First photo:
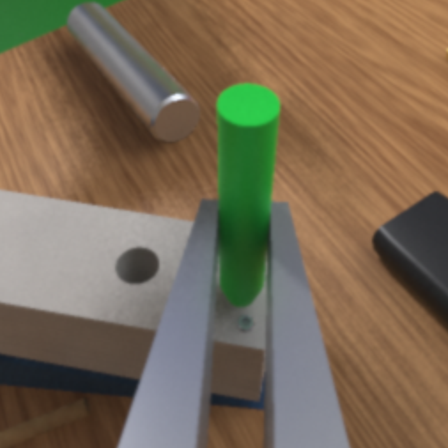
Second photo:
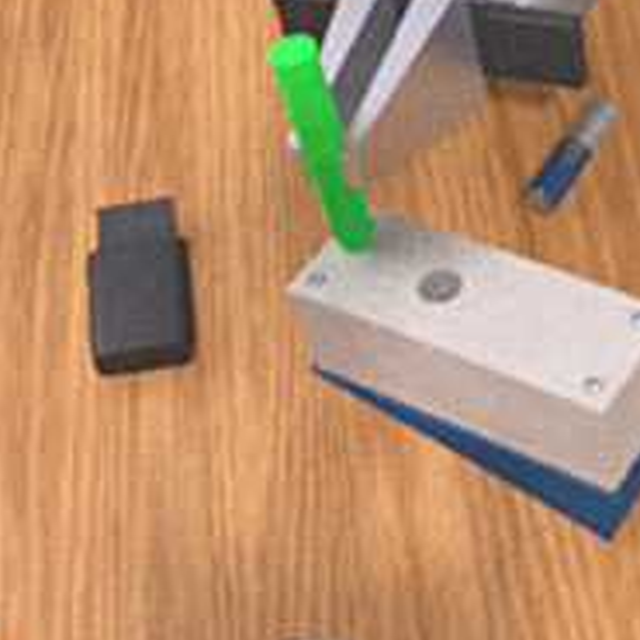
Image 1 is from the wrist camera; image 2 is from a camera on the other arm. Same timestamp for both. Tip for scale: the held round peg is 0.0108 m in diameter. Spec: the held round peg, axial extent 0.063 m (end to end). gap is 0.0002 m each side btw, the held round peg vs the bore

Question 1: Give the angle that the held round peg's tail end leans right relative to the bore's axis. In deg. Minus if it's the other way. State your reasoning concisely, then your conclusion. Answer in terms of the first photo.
Tip at (241, 294)
50 mm back along its center line: (246, 157)
If it were straight, that would be at (246, 157)
The difference has a component of 0.0 px right
At about 5.3 px/mm, that's 0.0 / 5.3 = 0.0 mm
Its tail end leans asin(0.0 / 50) = 0° that way
Answer: 0
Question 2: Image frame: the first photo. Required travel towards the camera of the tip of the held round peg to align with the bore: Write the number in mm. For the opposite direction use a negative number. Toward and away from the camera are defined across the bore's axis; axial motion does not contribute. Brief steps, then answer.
The first photo: tip at (241, 294), bore at (137, 265)
The second photo: tip at (357, 245), bore at (439, 286)
Let g be the gap along the axis, d the offset away from the first photo's camera, and s the offset to the right in the first photo
s ≈ 25.3 mm
In the first photo it looks -12.6 mm out along the axis: 0.56 g + 0.82 d - 0.12 s = -12.6
In the second photo it looks 15.7 mm out along the axis: 0.7 g - 0.64 d + 0.31 s = 15.7
Solving: g = 0.3 mm, d = -11.9 mm
Answer: -11.9
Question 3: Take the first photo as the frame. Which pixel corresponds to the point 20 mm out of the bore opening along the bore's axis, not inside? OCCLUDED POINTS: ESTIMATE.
(128, 217)
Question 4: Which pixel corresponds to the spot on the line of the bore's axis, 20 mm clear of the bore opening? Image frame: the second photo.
(424, 228)
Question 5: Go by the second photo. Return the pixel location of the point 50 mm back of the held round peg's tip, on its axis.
(307, 95)
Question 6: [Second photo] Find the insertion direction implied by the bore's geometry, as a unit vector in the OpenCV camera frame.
[0.22, 0.48, 0.85]
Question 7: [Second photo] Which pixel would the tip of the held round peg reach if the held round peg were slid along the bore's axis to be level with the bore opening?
(357, 245)
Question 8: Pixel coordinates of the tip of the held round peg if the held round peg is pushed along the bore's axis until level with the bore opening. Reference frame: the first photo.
(241, 295)
